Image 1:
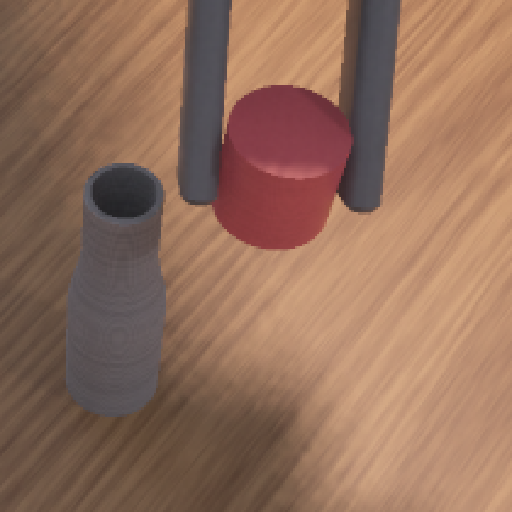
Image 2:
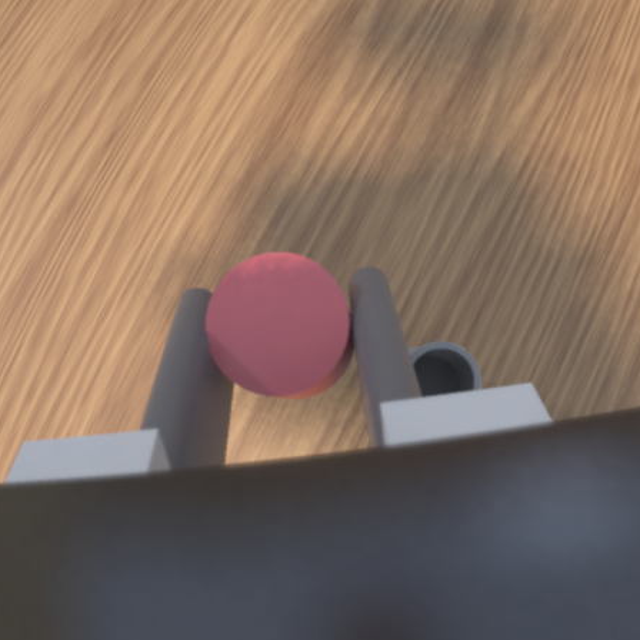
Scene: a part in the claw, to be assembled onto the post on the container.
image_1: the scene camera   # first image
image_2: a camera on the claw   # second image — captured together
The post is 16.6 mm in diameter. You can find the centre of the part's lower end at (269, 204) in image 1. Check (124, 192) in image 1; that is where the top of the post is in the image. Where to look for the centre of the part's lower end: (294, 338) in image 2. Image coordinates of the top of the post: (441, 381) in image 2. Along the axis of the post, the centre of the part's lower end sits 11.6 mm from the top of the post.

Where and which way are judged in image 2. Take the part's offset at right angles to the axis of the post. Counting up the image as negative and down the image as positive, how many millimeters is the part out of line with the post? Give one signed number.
-7.3 mm
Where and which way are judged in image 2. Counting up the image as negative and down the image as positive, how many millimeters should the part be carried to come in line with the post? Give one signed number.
+7.3 mm
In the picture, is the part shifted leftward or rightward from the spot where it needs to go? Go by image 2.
It's shifted leftward.
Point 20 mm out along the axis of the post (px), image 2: (457, 375)
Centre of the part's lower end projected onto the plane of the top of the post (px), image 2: (299, 344)
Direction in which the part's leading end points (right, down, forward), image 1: [-0.03, 0.60, 0.80]
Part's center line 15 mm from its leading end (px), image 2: (282, 328)
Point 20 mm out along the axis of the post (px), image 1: (128, 126)
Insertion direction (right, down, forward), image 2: [-0.05, 0.13, 0.99]
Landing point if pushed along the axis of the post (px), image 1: (262, 241)
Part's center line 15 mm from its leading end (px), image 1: (283, 153)
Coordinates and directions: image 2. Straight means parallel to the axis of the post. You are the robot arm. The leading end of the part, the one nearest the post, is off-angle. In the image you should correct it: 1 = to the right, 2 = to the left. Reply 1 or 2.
2
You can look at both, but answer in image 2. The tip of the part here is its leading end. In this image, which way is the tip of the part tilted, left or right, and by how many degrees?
Right, 3 degrees
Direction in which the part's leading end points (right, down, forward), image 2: [0.01, 0.13, 0.99]
